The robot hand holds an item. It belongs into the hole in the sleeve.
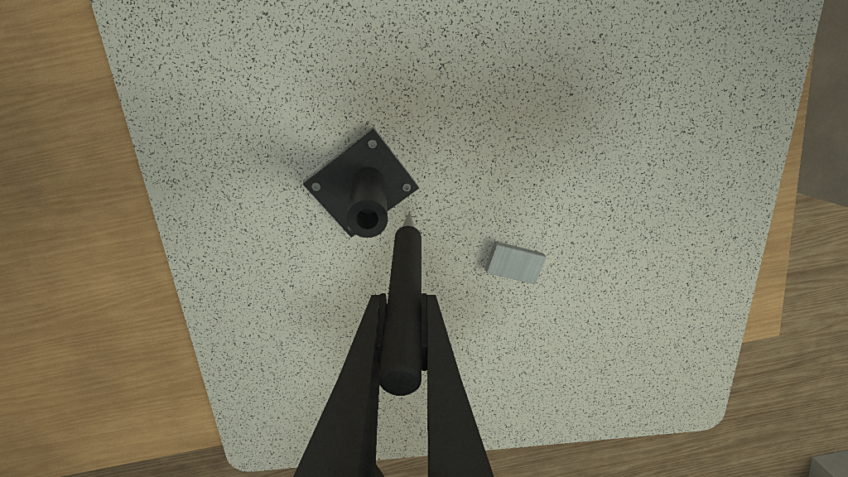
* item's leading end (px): (409, 215)
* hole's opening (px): (367, 219)
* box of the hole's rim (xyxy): [356, 209, 378, 229]
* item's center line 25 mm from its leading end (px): (407, 241)
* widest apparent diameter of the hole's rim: 22 px
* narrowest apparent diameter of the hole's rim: 20 px
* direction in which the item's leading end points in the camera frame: [0.00, -0.49, 0.87]
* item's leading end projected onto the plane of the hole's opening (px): (409, 213)
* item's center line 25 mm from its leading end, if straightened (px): (413, 237)

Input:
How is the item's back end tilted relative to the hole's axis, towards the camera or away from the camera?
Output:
away

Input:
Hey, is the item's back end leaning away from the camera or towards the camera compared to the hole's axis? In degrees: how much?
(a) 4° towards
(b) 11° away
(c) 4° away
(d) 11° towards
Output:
c
